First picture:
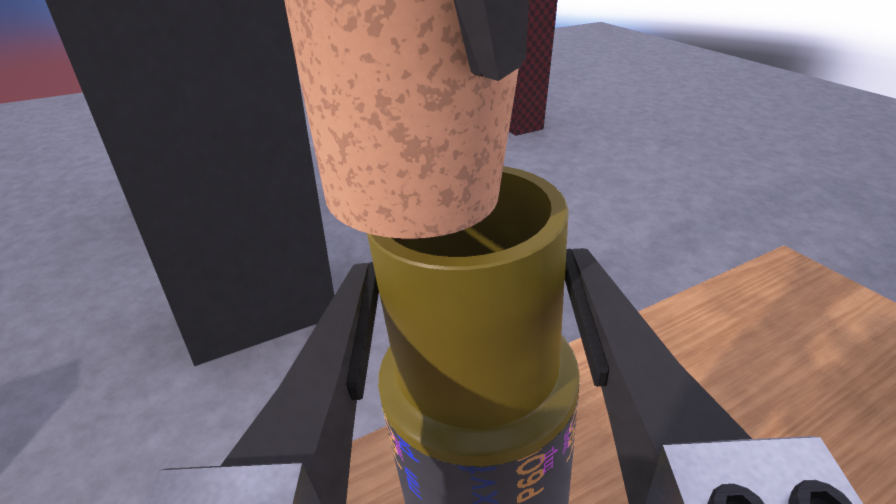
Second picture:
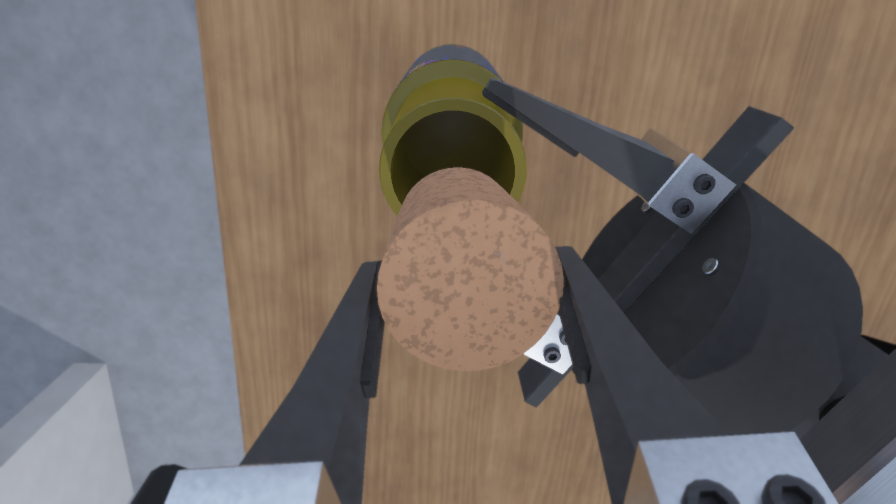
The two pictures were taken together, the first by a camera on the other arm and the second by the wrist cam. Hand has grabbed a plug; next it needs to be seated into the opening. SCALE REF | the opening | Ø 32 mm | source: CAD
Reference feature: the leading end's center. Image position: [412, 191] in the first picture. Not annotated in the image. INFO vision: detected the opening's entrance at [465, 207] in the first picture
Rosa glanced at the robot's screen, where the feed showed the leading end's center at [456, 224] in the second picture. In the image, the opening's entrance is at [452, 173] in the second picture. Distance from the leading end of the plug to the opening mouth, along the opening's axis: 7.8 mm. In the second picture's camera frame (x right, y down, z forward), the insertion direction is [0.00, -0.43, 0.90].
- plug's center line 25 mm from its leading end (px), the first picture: [408, 36]
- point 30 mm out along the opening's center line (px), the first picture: [453, 41]
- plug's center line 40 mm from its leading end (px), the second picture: [471, 290]
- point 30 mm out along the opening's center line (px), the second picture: [453, 216]
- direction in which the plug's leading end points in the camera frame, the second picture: [-0.05, -0.35, 0.94]
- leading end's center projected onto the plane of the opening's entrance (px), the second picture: [456, 213]
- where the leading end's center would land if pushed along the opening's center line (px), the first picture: [417, 229]
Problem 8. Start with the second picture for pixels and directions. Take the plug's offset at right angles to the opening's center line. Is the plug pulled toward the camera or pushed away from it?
pushed
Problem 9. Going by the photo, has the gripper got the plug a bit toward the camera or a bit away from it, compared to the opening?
A bit away from the camera, 11.0 mm.
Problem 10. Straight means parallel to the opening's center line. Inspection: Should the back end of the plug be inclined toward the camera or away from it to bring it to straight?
The back end should be inclined 5° away from the camera.
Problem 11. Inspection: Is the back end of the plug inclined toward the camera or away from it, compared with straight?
The back end is inclined 5° toward the camera.
